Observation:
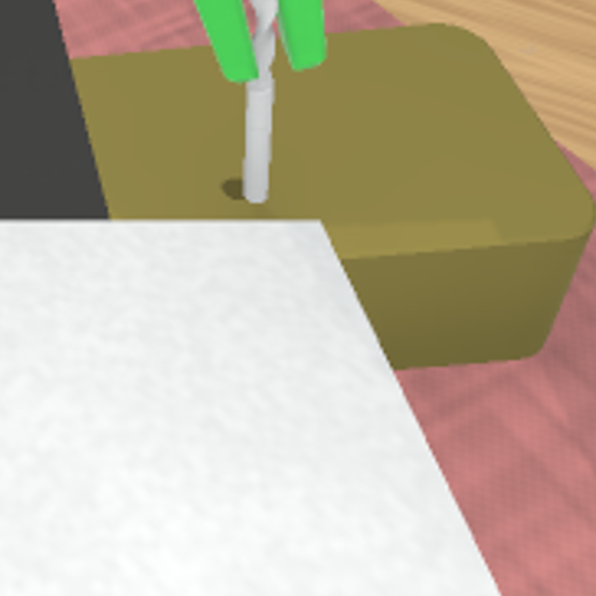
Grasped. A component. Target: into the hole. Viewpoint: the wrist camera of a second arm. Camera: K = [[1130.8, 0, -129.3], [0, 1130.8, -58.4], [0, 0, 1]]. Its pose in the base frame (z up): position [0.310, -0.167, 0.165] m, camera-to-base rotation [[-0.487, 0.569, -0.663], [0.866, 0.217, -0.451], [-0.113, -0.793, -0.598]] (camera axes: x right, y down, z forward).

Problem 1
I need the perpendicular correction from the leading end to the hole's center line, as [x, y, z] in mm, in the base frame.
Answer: [-1.4, -2.9, 0.0]

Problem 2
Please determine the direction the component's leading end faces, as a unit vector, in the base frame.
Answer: [-0.11, 0.03, -0.99]

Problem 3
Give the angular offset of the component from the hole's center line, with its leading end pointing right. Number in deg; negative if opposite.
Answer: 3

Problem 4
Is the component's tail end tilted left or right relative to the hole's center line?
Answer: left

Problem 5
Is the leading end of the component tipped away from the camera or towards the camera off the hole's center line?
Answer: away

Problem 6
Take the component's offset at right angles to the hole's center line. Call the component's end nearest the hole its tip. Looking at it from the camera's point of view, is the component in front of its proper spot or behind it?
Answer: front

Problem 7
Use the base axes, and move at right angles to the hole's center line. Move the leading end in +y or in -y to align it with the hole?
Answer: -y

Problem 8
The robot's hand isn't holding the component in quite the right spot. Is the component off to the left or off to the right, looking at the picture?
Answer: It's off to the right.

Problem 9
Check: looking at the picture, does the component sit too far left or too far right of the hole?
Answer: Too far right

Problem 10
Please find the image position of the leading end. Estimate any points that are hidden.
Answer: [255, 195]

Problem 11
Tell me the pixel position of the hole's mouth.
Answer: [237, 187]

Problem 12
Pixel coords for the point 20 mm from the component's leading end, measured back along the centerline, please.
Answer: [259, 107]

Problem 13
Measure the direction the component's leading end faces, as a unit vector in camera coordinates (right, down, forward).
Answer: [0.19, 0.73, 0.65]

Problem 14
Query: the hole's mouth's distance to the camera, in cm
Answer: 18.0 cm

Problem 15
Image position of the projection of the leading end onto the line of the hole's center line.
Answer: [238, 182]

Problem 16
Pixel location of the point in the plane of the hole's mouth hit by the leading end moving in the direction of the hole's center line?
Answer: [254, 200]
